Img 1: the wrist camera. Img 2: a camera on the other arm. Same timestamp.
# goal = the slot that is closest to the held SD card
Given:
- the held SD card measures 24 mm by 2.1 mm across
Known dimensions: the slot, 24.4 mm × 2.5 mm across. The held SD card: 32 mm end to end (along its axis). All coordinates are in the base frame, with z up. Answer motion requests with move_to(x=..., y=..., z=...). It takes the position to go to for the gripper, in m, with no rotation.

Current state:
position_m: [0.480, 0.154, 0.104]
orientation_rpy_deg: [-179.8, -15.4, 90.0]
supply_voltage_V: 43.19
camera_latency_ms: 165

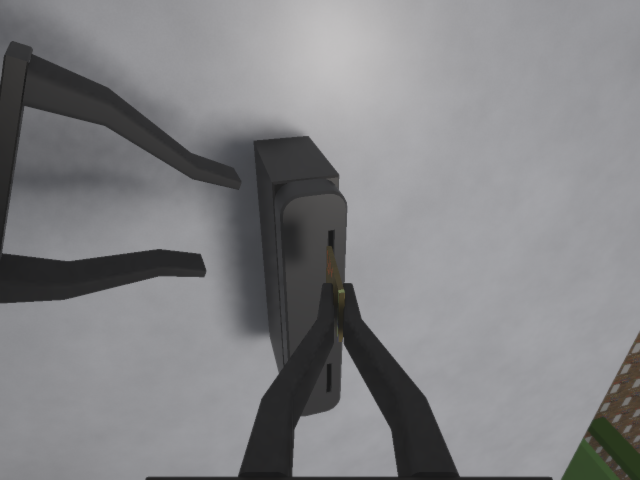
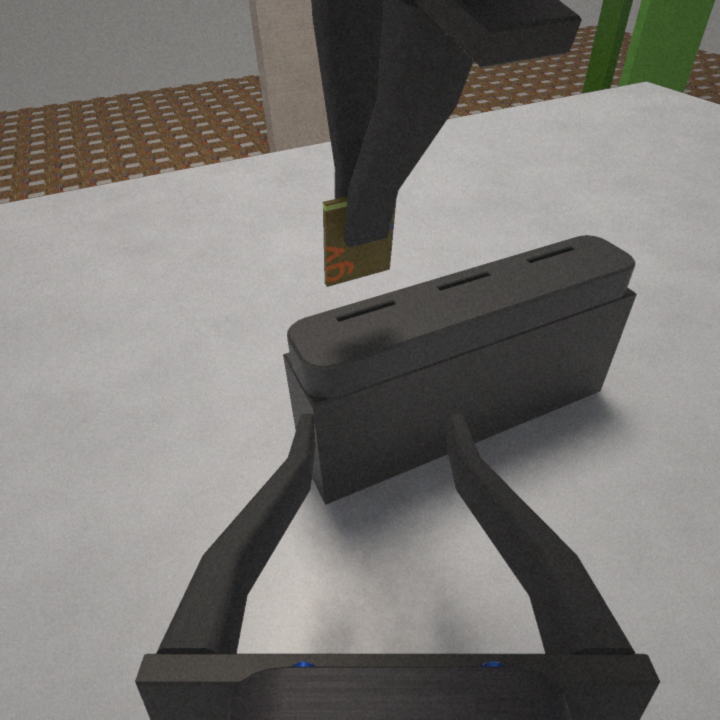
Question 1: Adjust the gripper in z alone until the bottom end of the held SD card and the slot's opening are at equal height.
move_to(x=0.480, y=0.154, z=0.082)
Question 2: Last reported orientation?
[-179.8, -15.4, 90.0]
